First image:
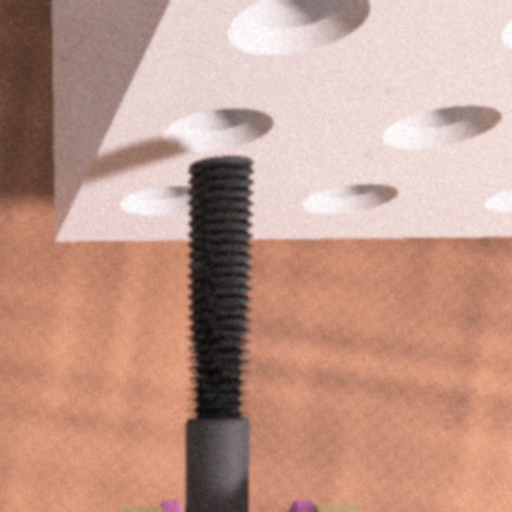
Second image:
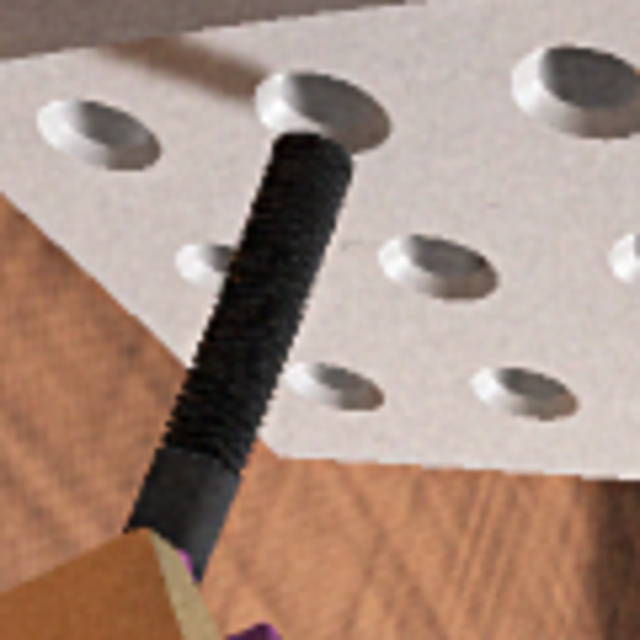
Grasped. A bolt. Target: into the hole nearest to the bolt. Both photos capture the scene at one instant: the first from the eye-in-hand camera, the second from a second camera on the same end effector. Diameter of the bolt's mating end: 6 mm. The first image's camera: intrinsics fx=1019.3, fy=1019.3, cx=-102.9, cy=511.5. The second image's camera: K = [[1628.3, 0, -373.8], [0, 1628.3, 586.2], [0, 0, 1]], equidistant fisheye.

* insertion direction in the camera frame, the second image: [0.36, -0.92, 0.15]
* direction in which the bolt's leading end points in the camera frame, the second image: [0.42, -0.91, 0.05]
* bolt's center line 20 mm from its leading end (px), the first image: (218, 381)

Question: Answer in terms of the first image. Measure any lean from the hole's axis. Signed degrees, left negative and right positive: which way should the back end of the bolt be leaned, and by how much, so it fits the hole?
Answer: +2°
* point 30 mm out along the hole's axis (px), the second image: (217, 519)
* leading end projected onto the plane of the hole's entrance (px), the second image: (324, 115)
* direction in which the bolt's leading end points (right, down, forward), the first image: [-0.01, -1.00, -0.09]
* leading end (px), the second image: (316, 152)
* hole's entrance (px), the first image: (218, 130)
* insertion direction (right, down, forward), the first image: [-0.01, -1.00, 0.03]

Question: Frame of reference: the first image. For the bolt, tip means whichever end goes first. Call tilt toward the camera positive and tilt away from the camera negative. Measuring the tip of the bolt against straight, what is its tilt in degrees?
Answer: +7°

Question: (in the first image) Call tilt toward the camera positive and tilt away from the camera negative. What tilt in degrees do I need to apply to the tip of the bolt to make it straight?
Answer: -7°
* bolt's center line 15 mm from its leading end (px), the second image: (244, 348)
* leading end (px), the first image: (220, 163)
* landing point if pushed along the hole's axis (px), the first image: (220, 130)
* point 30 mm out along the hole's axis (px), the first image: (223, 454)
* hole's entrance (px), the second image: (322, 114)
